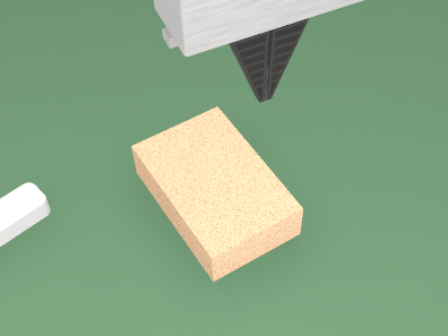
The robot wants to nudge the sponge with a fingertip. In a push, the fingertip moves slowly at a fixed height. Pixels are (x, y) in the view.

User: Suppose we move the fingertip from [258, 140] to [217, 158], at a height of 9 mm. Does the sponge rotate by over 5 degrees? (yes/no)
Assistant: yes
